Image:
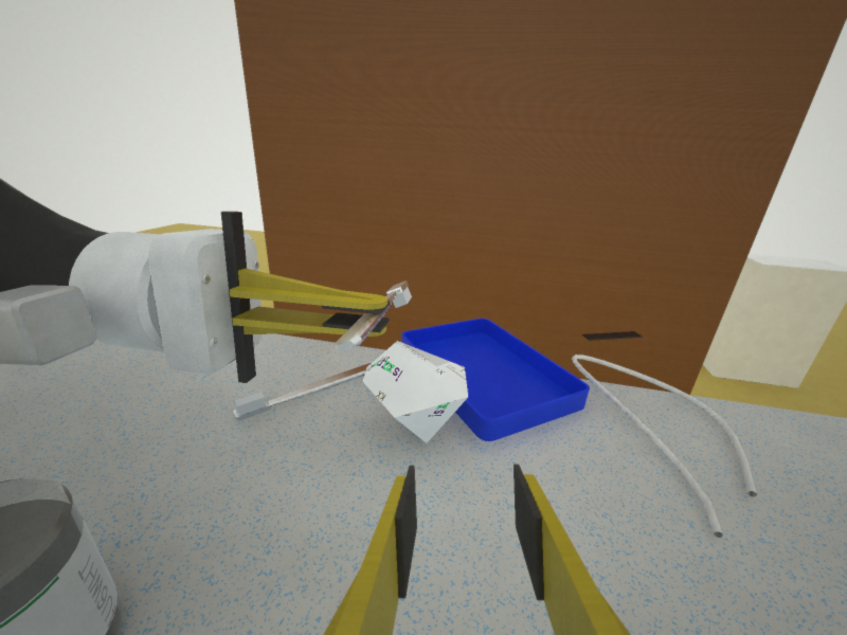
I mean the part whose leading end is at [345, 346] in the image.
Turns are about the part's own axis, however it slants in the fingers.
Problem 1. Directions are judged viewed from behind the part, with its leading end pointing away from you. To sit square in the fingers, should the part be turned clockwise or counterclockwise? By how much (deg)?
Counterclockwise, 25.9°
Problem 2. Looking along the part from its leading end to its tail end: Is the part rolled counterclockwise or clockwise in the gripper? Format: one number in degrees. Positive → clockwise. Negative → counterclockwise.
-25.9
